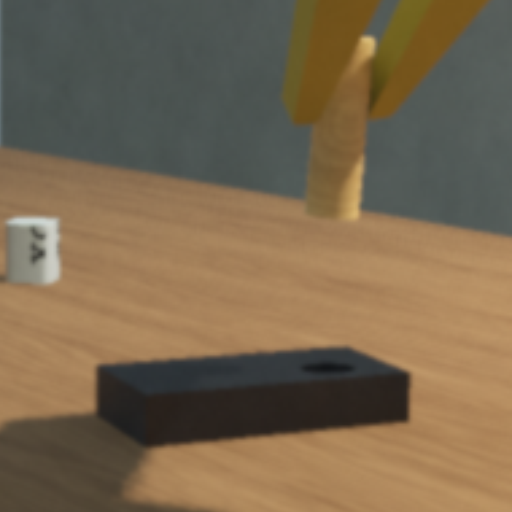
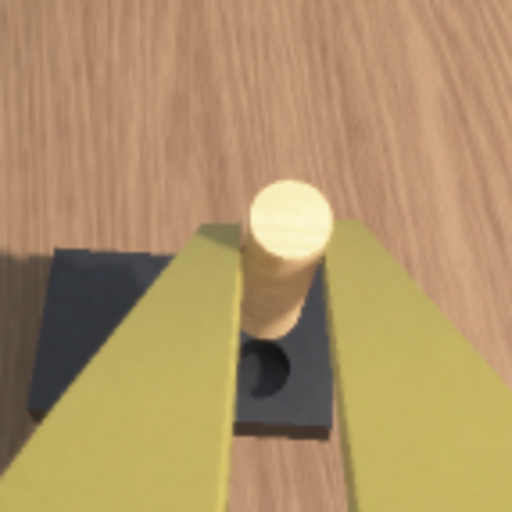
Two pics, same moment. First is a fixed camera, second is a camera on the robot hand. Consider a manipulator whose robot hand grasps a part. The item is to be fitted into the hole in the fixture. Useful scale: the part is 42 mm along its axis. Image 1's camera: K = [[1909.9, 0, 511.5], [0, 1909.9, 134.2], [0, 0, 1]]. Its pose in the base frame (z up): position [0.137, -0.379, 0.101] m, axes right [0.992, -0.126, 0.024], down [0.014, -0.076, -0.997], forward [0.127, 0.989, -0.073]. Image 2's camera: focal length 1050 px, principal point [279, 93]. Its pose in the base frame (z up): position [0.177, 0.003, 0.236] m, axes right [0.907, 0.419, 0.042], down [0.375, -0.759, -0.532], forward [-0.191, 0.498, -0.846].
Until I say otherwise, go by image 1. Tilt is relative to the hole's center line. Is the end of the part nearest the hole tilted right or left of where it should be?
left
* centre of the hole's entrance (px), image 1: [327, 368]
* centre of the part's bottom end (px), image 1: [331, 215]
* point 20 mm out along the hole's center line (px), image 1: [329, 284]
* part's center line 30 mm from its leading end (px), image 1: [342, 89]
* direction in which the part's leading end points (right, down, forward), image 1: [-0.10, 0.99, 0.08]
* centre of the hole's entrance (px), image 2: [260, 367]
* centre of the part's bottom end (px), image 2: [266, 306]
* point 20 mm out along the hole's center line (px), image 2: [262, 336]
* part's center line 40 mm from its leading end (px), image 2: [289, 224]
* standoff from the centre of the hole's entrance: 36 mm
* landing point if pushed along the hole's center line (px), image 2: [260, 367]
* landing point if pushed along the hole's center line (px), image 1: [328, 368]
